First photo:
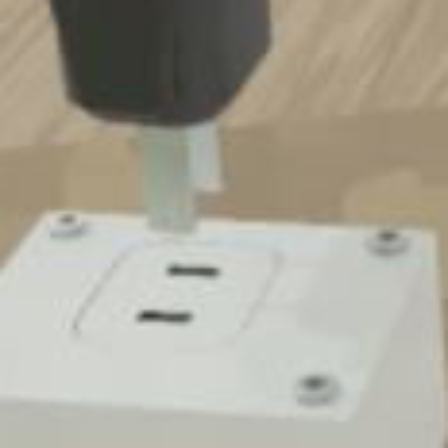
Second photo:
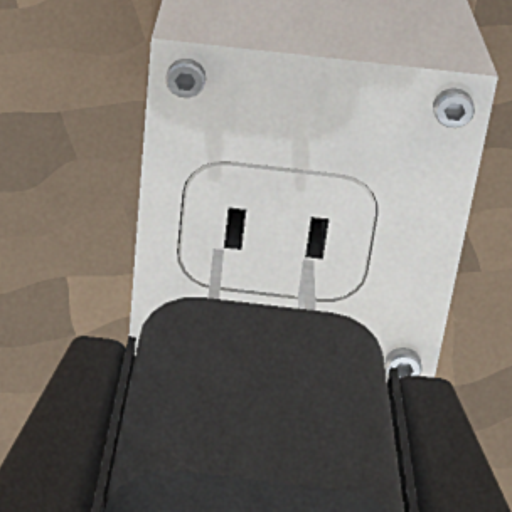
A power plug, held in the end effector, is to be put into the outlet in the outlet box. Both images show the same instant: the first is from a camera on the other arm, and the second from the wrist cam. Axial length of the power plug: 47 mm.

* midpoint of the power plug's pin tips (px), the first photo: [187, 210]
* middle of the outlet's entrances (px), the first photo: [179, 293]
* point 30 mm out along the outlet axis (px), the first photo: [143, 85]
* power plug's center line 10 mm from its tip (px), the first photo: [179, 140]
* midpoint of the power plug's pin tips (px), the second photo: [261, 271]
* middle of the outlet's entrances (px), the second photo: [276, 233]
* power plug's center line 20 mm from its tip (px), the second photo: [257, 377]
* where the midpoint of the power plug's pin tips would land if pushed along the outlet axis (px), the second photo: [263, 219]
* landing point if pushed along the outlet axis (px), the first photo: [200, 286]

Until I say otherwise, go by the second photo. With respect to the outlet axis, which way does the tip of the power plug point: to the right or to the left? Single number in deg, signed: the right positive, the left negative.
-0.1

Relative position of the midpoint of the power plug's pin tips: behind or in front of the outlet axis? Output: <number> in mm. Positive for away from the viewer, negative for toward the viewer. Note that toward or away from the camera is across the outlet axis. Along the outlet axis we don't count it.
-2.4

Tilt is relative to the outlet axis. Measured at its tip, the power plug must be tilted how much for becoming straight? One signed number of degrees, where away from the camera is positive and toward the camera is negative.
-2.7°

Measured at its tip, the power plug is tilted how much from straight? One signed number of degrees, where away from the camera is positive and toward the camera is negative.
+2.7°

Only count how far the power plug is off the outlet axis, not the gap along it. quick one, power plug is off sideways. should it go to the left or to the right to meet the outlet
to the right

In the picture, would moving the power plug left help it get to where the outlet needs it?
No
